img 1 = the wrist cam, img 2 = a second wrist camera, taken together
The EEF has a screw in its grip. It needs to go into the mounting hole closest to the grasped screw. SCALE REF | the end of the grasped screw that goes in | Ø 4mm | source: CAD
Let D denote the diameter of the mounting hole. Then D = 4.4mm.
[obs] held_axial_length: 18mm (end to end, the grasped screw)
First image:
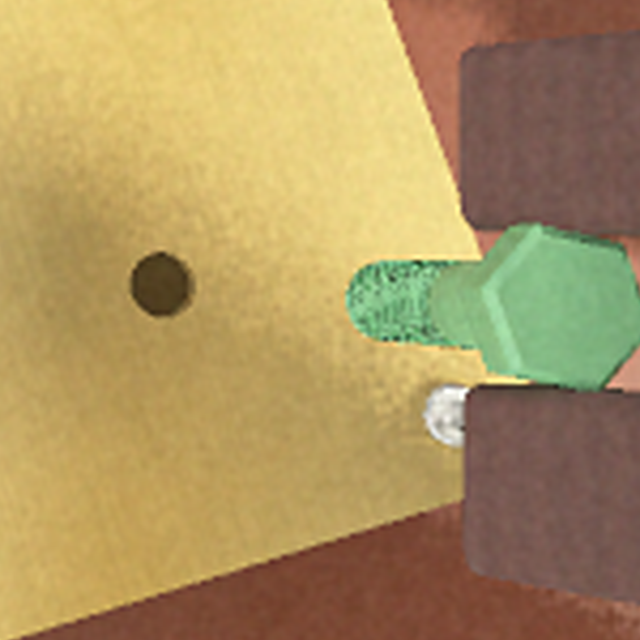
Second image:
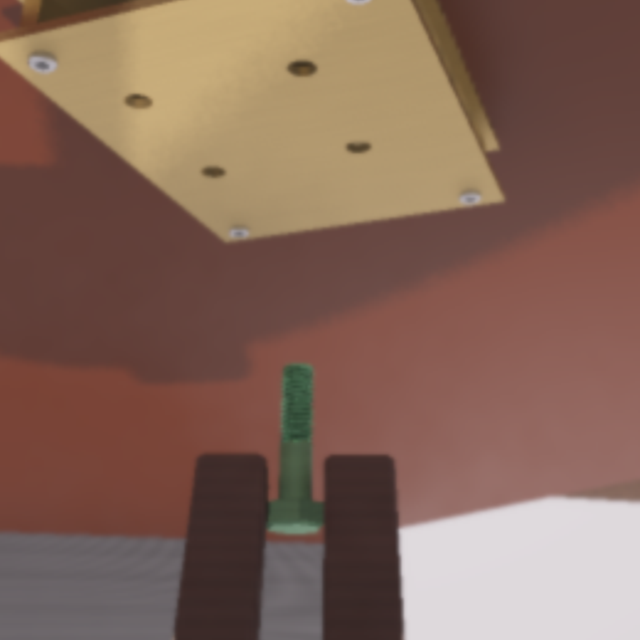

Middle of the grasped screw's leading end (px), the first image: [384, 300]
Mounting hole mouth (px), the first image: [162, 285]
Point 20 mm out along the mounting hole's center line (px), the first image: [248, 292]
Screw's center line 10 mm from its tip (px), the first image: [478, 304]
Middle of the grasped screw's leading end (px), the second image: [298, 367]
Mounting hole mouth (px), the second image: [302, 68]
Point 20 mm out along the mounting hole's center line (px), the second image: [300, 195]
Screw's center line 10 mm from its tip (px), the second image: [296, 452]
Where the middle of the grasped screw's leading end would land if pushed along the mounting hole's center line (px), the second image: [301, 68]
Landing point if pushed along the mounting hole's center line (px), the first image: [162, 283]
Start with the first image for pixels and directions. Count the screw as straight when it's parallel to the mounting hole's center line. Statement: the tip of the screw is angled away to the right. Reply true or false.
false
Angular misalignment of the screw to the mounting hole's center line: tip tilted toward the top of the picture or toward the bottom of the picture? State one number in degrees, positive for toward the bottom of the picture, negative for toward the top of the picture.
1
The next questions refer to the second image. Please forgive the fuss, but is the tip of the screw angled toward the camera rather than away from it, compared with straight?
No
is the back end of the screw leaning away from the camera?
no
